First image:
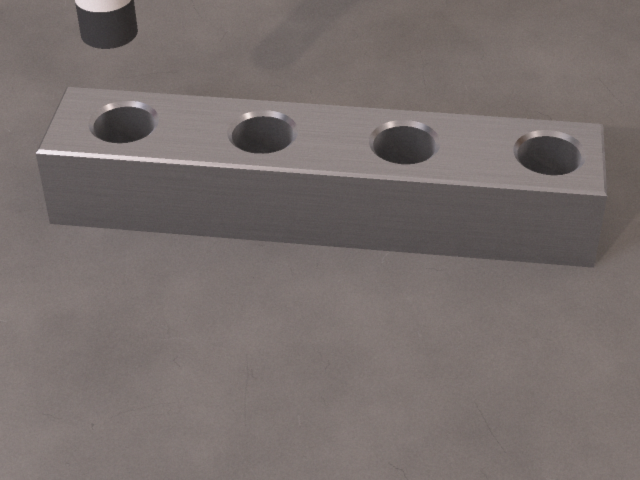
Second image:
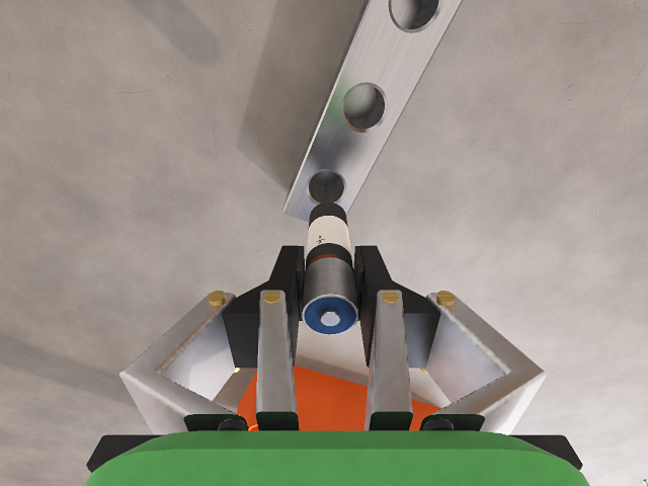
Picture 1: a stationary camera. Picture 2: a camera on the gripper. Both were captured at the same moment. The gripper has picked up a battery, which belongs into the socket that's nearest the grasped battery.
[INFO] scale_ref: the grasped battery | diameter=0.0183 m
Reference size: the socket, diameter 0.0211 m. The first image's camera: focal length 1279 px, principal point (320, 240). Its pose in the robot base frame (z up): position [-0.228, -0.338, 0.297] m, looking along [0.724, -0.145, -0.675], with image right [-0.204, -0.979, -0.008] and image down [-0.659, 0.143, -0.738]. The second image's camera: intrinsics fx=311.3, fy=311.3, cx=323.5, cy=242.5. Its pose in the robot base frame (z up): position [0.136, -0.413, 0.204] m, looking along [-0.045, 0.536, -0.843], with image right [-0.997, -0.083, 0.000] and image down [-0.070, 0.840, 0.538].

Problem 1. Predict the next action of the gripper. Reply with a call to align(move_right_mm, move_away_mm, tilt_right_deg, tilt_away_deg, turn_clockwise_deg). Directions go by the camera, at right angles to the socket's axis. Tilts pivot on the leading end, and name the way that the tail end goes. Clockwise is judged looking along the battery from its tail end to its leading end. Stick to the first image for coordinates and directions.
align(0.6, 0.7, 0, 0, 0)
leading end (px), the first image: (109, 33)
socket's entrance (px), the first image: (123, 121)
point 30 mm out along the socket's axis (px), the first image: (113, 47)
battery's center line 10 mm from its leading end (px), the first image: (105, 7)
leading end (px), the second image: (328, 218)
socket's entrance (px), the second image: (326, 188)
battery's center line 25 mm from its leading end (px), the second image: (328, 246)
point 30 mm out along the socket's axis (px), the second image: (326, 211)
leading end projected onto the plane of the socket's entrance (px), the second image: (327, 189)
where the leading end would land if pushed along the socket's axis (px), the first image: (122, 122)
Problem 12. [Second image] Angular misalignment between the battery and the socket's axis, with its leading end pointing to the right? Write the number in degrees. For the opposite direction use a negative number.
0
